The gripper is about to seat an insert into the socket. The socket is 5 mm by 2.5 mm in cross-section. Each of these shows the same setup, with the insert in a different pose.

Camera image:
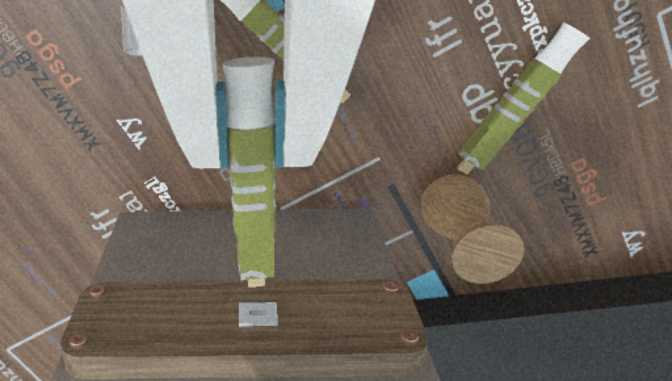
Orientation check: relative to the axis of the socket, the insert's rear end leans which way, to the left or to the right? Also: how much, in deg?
Left, 1°

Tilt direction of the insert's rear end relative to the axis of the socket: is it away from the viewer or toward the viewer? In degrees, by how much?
Toward, 3°

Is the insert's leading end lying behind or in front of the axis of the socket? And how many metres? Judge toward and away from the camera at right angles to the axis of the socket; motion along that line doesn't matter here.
In front, 0.004 m
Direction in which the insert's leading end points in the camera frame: [0.04, 0.88, 0.47]

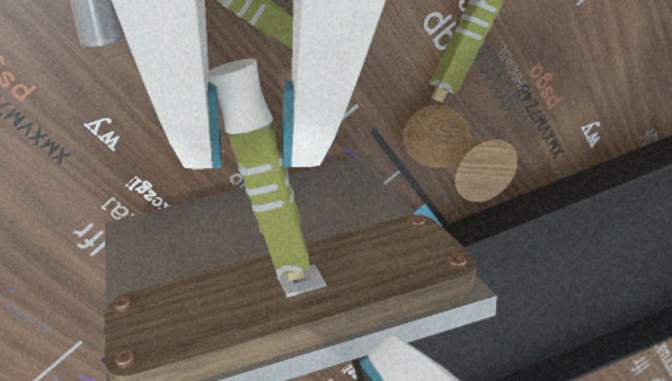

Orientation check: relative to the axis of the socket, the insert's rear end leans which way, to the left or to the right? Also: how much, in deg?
Left, 7°

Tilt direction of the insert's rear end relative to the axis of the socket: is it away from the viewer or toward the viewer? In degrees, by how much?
Toward, 3°

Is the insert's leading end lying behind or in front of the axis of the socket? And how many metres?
In front, 0.001 m
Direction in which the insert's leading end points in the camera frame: [0.28, 0.83, 0.48]

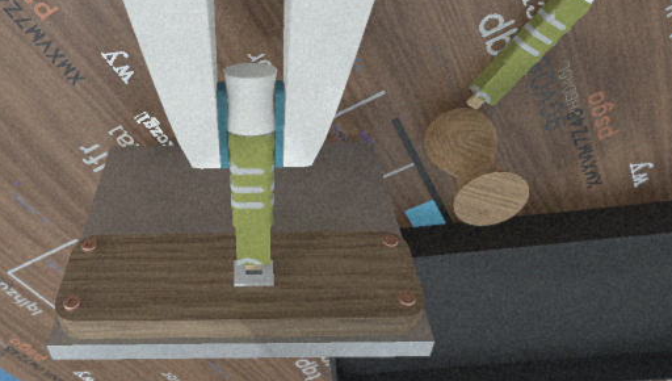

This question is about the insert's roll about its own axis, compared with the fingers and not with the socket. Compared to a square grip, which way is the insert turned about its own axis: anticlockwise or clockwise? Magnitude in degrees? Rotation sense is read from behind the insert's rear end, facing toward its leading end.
0°

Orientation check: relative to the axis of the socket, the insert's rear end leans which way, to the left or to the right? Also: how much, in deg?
0°

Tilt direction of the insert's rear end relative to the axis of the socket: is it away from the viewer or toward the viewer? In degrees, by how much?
0°

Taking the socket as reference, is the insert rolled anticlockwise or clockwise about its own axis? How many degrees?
0°

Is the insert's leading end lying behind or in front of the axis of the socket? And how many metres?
0.000 m
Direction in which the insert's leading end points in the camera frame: [0.03, 0.78, 0.62]

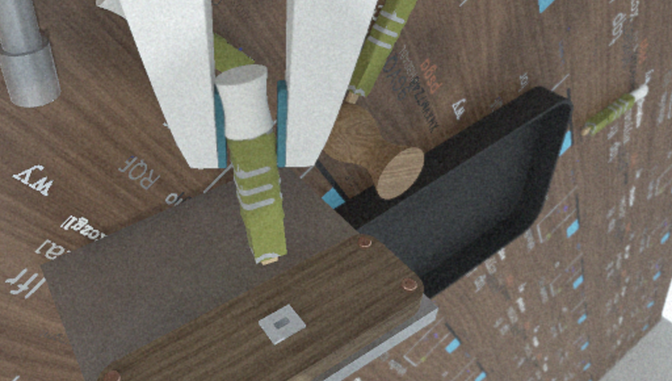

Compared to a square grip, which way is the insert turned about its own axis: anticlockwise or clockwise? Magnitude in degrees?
Anticlockwise, 16°

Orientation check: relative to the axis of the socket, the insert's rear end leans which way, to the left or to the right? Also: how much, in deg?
Left, 4°

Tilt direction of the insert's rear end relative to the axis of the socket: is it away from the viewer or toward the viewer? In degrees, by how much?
Toward, 2°

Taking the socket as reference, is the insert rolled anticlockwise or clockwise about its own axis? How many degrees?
Clockwise, 15°

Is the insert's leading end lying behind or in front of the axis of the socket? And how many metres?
Behind, 0.008 m
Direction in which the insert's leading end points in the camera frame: [0.13, 0.74, 0.66]

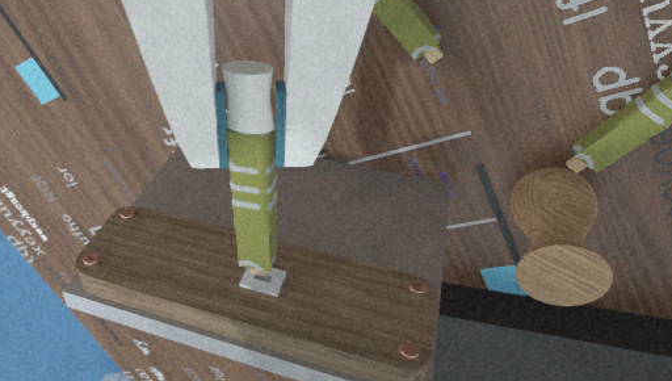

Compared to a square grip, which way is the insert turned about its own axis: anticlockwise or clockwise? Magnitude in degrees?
Clockwise, 18°

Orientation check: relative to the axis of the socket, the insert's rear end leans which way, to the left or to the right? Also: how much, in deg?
Left, 3°

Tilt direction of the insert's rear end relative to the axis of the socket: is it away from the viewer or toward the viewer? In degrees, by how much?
Away, 1°

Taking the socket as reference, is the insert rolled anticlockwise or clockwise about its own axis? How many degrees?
Anticlockwise, 2°

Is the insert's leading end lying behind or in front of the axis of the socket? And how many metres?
Behind, 0.001 m
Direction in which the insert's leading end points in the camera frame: [0.06, 0.81, 0.58]

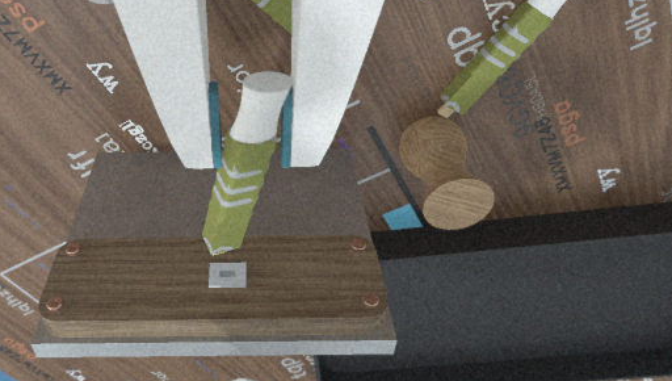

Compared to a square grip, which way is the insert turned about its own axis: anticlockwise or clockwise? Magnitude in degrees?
Anticlockwise, 23°

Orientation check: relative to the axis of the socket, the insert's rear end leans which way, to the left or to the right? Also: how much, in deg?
Right, 12°

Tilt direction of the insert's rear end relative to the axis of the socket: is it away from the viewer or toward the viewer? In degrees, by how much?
Toward, 9°

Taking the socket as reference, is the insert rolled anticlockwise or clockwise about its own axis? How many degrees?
Anticlockwise, 24°

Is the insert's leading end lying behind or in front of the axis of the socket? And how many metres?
0.000 m
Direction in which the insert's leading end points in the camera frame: [-0.20, 0.68, 0.71]

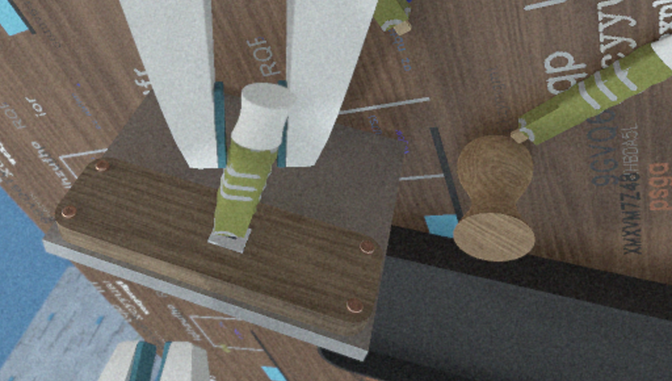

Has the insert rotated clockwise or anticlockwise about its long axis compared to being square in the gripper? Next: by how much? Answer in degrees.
Clockwise, 2°

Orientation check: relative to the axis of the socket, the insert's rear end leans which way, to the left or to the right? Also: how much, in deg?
Right, 6°

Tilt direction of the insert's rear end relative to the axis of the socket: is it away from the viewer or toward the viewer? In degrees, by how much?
Toward, 9°

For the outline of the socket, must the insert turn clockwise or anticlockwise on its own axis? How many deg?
Clockwise, 18°

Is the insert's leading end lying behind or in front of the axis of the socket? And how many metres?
In front, 0.003 m
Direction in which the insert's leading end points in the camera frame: [-0.16, 0.55, 0.82]
